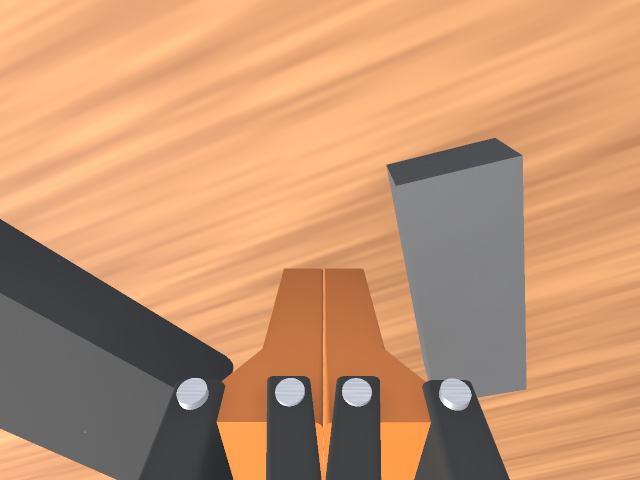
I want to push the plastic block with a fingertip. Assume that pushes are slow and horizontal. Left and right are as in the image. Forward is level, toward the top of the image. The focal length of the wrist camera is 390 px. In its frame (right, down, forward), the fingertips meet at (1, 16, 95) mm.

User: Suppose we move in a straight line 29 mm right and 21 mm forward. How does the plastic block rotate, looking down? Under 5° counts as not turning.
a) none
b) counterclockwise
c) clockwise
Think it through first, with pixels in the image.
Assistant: The push goes from (323, 303) to (456, 228).
In the image, it goes mostly right.
The center of mass is at (462, 286). Projected to the push's height, it's at (460, 282).
The push's line passes above the center of mass.
Pushing right, above the center of mass, turns it clockwise.
Answer: c

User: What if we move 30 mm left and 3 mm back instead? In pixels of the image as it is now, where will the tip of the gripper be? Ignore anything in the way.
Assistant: (201, 314)
